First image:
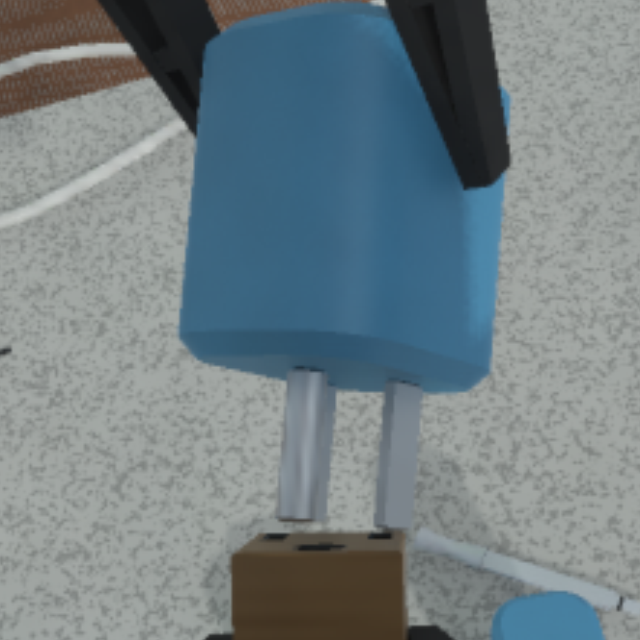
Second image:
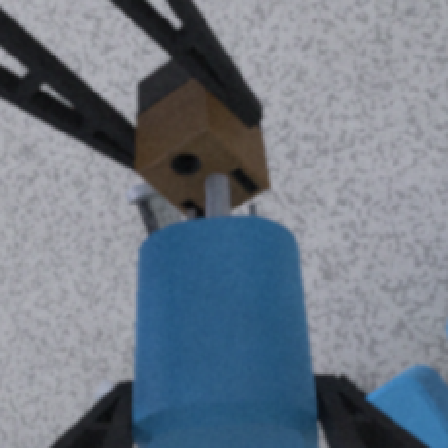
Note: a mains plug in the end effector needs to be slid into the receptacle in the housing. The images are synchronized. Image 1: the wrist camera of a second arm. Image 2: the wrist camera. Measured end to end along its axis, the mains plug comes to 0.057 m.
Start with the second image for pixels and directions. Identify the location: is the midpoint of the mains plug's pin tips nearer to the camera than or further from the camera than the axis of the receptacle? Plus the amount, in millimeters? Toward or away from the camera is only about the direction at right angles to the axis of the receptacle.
3.8 mm further
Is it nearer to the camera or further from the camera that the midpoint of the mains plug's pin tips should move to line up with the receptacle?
Nearer
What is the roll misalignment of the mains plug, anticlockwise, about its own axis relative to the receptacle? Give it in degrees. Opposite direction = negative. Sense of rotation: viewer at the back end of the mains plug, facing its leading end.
-31
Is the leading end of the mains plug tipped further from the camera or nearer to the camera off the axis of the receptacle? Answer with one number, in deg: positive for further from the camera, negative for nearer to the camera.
-8
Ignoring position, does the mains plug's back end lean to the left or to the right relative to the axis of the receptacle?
Left
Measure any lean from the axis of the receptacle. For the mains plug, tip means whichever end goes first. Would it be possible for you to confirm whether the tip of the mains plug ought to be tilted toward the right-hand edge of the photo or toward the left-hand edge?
It ought to be tilted toward the left-hand edge.
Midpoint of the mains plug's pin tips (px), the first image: (324, 524)
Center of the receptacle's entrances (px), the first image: (323, 541)
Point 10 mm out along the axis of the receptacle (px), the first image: (321, 454)
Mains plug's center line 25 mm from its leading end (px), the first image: (341, 317)
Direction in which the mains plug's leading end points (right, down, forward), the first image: [-0.09, 0.99, -0.07]
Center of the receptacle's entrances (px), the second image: (204, 181)
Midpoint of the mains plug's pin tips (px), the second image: (220, 199)
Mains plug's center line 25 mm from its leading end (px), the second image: (224, 302)
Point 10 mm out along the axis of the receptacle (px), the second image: (206, 215)
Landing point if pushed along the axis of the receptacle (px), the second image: (219, 194)
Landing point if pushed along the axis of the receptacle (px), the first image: (324, 536)
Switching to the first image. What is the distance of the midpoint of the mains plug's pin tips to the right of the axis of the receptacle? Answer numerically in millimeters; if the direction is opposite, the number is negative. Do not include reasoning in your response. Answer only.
0.1
